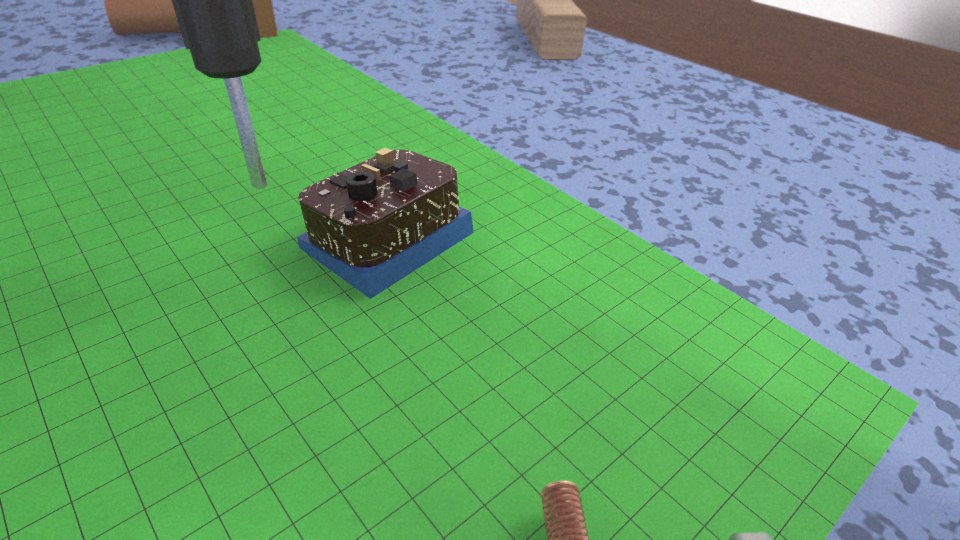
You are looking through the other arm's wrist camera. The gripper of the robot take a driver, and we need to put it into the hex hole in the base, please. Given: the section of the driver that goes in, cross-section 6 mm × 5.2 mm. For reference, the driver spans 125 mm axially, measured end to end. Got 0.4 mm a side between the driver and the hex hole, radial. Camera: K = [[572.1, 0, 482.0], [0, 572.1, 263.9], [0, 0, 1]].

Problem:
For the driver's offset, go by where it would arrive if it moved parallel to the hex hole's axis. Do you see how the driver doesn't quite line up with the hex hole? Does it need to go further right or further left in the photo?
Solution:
It needs to go further right.

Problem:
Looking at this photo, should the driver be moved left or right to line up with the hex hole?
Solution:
It should be moved right.

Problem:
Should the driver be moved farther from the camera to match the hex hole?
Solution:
Yes

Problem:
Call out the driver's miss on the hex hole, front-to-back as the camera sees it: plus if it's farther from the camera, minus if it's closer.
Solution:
-1.9 mm

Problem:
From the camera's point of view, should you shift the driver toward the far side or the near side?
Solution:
The far side

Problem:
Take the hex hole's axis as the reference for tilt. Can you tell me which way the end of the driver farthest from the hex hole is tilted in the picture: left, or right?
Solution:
Right
